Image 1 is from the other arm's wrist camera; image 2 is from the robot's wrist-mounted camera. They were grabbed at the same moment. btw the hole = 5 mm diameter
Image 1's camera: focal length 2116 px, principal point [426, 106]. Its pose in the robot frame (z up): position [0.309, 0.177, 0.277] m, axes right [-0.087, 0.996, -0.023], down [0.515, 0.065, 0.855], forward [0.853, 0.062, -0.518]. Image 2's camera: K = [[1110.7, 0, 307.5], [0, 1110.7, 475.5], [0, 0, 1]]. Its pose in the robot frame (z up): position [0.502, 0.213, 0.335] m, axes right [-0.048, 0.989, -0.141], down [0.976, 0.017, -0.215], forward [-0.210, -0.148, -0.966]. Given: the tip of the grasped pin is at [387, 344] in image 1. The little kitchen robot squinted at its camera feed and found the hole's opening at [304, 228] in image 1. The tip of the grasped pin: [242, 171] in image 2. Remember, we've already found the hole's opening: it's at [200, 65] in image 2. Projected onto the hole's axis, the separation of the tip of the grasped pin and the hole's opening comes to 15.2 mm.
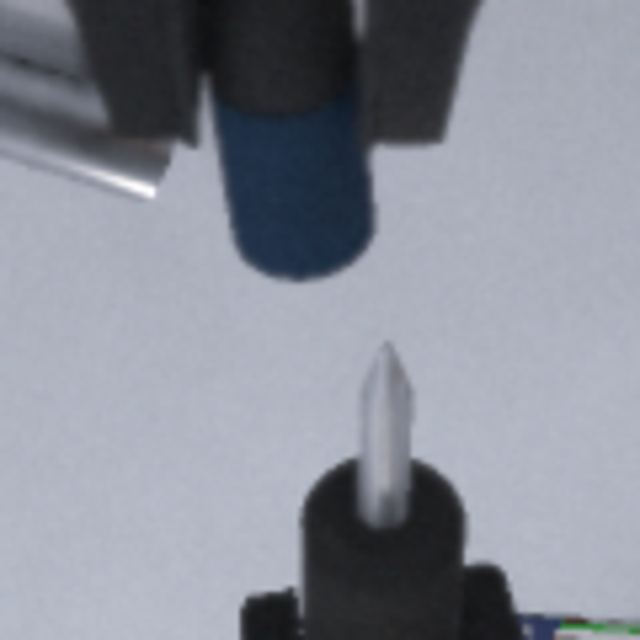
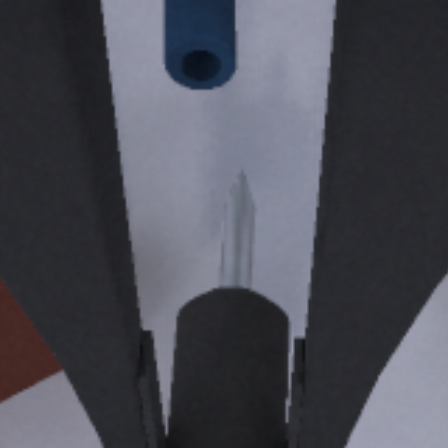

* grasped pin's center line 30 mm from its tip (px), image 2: [229, 389]
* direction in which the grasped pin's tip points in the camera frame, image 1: [0.03, -0.70, -0.71]
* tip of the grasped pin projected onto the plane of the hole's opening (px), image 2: [238, 75]
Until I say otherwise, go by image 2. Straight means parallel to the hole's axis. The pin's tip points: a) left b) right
b
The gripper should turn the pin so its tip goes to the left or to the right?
So the tip goes to the left.
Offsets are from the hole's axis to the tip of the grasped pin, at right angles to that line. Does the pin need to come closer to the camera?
Yes.
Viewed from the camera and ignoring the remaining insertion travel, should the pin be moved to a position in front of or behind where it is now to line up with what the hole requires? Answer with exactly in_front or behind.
in_front
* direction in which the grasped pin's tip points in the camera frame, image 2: [0.02, -0.90, 0.43]
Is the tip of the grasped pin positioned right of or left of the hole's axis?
right
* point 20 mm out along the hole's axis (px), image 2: [203, 194]
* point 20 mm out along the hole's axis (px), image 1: [328, 416]
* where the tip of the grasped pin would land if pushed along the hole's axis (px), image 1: [374, 197]
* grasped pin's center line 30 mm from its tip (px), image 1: [381, 582]
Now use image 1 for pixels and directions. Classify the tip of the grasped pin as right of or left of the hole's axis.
right
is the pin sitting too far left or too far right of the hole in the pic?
too far right
